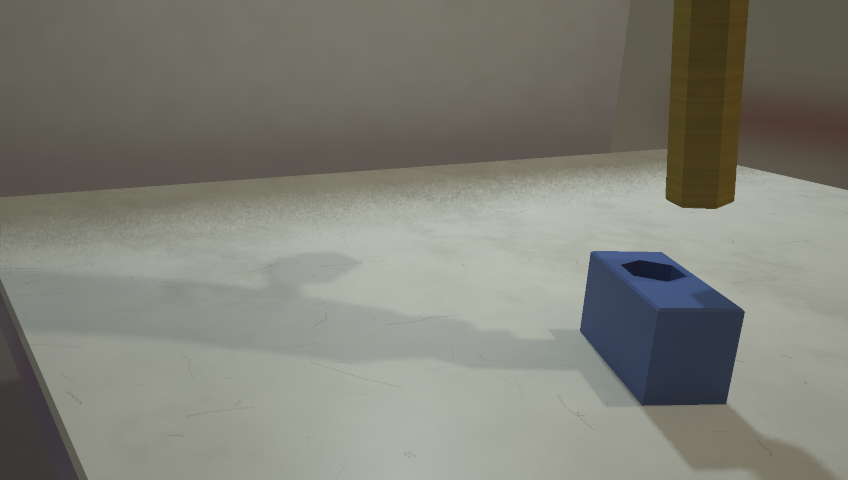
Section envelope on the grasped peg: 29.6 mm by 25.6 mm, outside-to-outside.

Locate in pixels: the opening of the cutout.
(653, 270)
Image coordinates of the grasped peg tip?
(699, 201)
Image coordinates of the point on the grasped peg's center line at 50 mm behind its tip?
(705, 90)
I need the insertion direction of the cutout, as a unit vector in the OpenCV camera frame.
[-0.07, 0.95, 0.29]
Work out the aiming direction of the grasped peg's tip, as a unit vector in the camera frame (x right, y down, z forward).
[0.05, 0.95, 0.30]
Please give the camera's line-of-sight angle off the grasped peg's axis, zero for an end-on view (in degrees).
75°
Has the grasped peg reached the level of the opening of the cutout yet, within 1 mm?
no
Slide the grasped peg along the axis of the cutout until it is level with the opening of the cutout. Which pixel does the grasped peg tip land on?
(686, 271)
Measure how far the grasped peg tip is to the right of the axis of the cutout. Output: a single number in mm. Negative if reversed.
14.8
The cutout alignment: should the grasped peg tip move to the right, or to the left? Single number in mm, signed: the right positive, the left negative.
-14.8
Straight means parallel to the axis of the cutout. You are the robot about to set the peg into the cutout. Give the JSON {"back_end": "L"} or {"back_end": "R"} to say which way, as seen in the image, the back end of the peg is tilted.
{"back_end": "L"}
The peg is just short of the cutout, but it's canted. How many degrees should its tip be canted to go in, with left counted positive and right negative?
+6°
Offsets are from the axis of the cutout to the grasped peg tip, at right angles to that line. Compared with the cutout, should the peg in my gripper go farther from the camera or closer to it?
It should go closer to the camera.
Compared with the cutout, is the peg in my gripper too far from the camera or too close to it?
It's too far from the camera.
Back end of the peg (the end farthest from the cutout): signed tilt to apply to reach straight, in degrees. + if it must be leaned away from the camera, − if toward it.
3°
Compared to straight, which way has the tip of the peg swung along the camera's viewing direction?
Away from the camera
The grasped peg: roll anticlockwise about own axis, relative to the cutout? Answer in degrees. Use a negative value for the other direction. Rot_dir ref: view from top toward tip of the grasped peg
2
